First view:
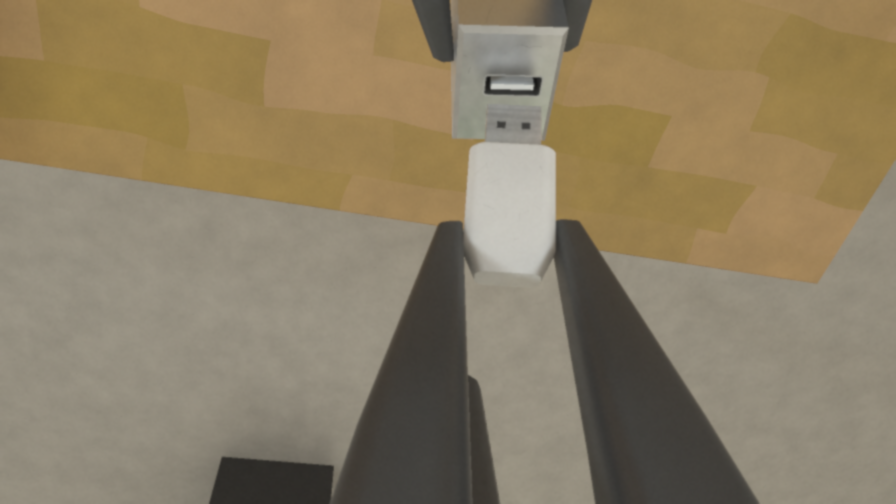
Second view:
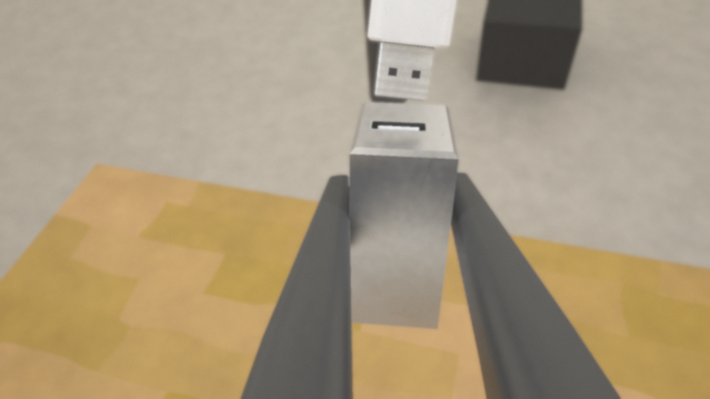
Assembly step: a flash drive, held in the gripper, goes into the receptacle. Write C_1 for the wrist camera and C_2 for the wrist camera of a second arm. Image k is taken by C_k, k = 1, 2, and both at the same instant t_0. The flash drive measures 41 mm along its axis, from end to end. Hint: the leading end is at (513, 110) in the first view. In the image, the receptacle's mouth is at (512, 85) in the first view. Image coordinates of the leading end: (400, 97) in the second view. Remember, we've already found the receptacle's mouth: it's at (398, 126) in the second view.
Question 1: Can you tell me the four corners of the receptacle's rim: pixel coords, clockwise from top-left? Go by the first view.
(485, 75), (542, 77), (539, 95), (483, 94)
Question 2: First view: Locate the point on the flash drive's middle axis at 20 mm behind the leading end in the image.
(510, 187)
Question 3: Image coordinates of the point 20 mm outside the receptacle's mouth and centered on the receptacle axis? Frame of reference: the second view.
(403, 39)
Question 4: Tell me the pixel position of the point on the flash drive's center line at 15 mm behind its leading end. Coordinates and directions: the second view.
(409, 29)
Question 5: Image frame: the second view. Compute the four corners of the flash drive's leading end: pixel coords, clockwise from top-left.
(374, 93), (425, 99), (427, 101), (374, 95)
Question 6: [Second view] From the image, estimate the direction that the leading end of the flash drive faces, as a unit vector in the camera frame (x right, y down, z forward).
[-0.10, 0.94, 0.31]
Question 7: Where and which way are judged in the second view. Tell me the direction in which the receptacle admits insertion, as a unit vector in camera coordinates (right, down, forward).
[-0.01, 0.87, 0.50]
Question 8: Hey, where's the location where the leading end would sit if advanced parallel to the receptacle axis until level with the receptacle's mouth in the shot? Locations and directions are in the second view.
(399, 123)
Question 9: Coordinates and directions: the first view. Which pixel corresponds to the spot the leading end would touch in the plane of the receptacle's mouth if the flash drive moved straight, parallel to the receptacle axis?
(511, 92)
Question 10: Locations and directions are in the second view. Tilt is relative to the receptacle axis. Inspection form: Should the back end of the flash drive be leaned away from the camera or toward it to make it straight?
The back end should be leaned 12° toward the camera.
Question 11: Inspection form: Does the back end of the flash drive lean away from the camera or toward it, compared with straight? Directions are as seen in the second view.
The back end leans 12° away from the camera.
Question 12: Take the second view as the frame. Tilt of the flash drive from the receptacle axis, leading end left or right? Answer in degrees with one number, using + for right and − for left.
-4
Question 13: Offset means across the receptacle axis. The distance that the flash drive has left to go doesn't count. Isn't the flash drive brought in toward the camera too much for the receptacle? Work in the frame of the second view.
No
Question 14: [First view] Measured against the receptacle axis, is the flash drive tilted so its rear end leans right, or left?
left
